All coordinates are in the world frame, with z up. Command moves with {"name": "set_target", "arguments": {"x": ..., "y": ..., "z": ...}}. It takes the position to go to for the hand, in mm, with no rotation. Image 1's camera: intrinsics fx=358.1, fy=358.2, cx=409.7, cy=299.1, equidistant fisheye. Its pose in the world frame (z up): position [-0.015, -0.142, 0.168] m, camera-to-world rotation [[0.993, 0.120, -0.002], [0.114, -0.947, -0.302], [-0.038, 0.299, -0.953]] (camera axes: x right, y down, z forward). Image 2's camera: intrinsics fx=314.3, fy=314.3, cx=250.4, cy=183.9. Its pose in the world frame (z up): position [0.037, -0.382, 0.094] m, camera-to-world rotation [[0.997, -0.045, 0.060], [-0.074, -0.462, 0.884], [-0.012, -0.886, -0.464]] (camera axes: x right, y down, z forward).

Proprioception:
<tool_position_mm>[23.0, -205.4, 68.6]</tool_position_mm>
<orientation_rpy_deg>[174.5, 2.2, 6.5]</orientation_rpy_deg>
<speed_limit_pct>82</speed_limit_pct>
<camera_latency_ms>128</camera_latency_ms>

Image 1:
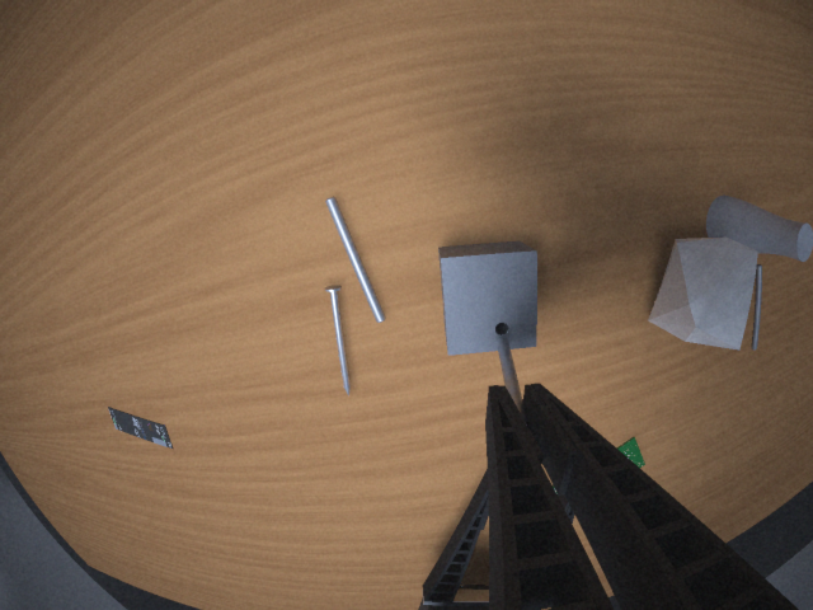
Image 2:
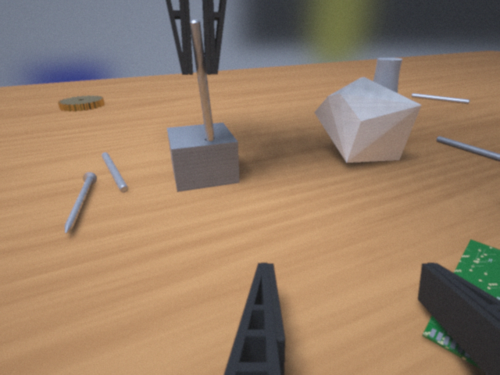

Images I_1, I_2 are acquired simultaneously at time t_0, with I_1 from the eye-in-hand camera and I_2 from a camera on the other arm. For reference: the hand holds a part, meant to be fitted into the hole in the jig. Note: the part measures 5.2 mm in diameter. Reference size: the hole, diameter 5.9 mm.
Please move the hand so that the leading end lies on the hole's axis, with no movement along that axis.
{"name": "set_target", "arguments": {"x": 21.9, "y": -200.0, "z": 68.6}}
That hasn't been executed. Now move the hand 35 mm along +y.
{"name": "set_target", "arguments": {"x": 23.0, "y": -170.4, "z": 68.6}}
